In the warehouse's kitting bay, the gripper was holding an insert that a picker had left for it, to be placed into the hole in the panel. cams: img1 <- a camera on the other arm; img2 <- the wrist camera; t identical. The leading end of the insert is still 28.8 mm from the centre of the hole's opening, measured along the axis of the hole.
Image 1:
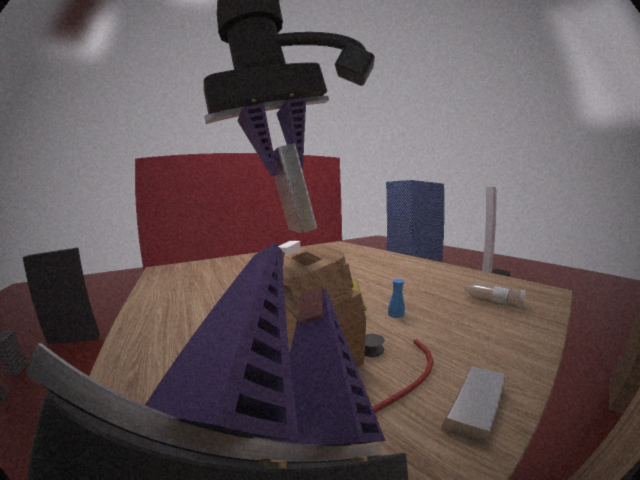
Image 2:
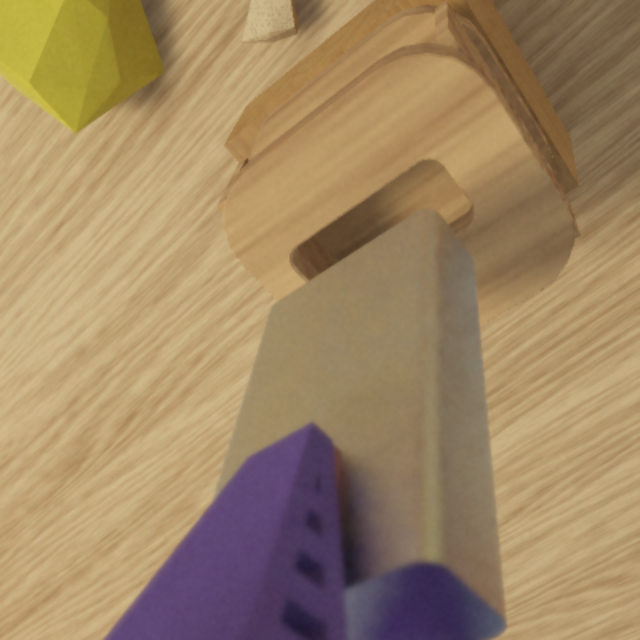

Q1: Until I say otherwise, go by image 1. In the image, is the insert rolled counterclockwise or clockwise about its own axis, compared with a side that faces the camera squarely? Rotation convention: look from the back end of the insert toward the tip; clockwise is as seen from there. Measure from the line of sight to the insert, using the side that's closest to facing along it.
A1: Counterclockwise
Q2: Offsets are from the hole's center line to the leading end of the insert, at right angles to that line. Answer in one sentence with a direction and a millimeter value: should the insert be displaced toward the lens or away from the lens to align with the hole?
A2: It should be displaced 0.9 mm away from the lens.
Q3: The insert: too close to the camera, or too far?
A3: Too close
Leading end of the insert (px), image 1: (302, 228)
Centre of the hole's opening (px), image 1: (305, 258)
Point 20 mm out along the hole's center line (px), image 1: (299, 238)
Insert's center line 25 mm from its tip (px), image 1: (294, 202)
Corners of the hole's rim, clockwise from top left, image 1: (290, 257), (305, 251), (323, 259), (305, 266)
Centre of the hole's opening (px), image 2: (381, 238)
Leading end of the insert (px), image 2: (369, 289)
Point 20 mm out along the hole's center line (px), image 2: (375, 285)
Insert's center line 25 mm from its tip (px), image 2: (359, 372)
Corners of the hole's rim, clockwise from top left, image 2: (284, 256), (433, 152), (481, 218), (336, 311)
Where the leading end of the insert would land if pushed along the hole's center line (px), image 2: (378, 219)
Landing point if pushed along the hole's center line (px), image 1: (310, 257)
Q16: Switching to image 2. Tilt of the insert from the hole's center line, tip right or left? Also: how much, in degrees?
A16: 0°
